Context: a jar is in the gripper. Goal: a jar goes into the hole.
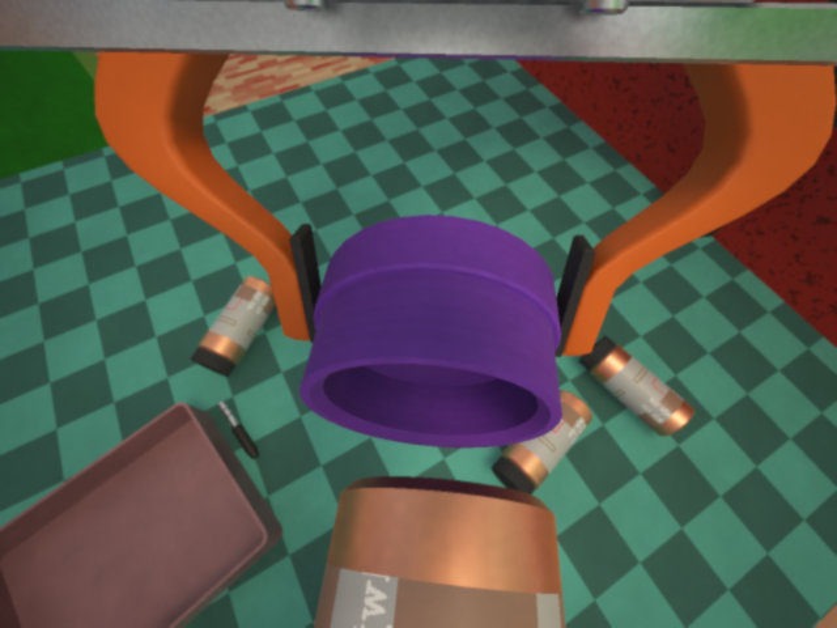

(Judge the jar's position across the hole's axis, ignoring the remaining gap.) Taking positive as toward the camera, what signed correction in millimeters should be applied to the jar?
+4.7 mm

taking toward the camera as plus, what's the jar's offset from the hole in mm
-4.7 mm

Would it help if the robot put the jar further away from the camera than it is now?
No

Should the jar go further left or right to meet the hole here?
left

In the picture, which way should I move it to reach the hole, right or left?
left
